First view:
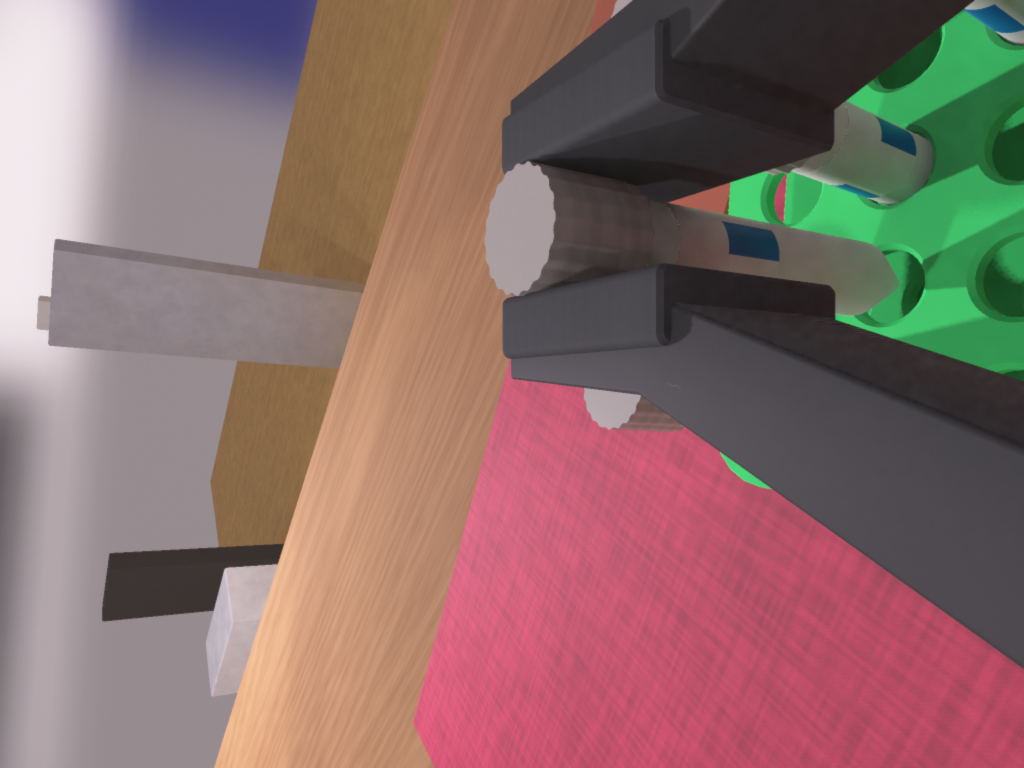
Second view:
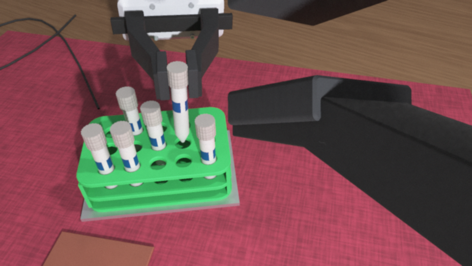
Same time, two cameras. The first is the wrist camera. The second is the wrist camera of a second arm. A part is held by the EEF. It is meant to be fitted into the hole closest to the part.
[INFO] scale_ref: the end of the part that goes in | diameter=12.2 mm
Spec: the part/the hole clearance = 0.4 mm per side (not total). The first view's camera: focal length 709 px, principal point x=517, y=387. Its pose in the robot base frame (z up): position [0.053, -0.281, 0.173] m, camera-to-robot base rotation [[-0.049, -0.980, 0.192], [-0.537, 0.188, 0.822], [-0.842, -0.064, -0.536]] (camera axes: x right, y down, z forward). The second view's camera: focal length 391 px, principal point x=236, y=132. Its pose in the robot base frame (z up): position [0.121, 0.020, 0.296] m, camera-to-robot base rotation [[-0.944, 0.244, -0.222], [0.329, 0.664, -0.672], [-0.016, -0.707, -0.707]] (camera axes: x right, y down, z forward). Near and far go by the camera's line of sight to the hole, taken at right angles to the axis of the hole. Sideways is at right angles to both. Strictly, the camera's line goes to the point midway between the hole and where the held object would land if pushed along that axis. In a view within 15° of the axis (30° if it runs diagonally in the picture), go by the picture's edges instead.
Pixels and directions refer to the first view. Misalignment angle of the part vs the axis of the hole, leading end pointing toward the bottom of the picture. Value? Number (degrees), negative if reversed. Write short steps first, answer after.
Leading end at x=890, y=284
50 mm back along its center line: x=684, y=254
If it were straight, that would be at x=685, y=232
The difference has a component of 21.2 px toward the bottom of the picture
At about 7.57 px/mm, that's 21.2 / 7.57 = 2.8 mm
Its tail end leans asin(2.8 / 50) = 3° that way, so its leading end points toward the top of the picture
So: -3
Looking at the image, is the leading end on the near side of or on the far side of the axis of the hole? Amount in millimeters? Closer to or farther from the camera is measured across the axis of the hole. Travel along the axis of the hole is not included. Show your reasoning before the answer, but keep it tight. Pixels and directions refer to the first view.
The first view: leading end at x=890, y=284, hole at x=884, y=285
The second view: leading end at x=182, y=141, hole at x=182, y=142
Let g be the gap along the axis, d the offset away from the first view's camera, and s the offset downward in the first view
s ≈ -0.4 mm
In the first view it looks -0.8 mm out along the axis: 0.53 g + 0.85 d = -0.8
In the second view it looks 1.1 mm out along the axis: 0.7 g - 0.65 d - 0.29 s = 1.1
Solving: g = 0.3 mm, d = -1.2 mm
So: 1.2 mm to the near side
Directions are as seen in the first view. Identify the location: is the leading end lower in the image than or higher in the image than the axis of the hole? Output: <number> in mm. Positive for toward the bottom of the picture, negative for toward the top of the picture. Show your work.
Leading end at x=890, y=284, hole at x=884, y=285
Gap along the axis ≈ 0.2 mm
Pushed straight in, it lands at x=891, y=284
Its miss has a component of 2.7 px toward the top of the picture
Scale that way ≈ 5.95 px/mm
Offset = 2.7 / 5.95 = 0.5 mm
So: -0.5
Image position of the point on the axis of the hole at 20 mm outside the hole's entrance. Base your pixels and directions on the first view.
x=814, y=267
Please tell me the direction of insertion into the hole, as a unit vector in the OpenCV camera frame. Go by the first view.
[0.84, 0.06, 0.54]
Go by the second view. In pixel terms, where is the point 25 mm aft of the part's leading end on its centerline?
x=181, y=119
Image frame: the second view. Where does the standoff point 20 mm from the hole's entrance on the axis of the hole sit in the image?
x=180, y=125
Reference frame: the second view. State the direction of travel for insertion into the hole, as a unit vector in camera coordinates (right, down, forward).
[0.02, 0.71, 0.71]
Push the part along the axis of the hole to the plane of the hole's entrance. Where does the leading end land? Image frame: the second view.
x=182, y=141
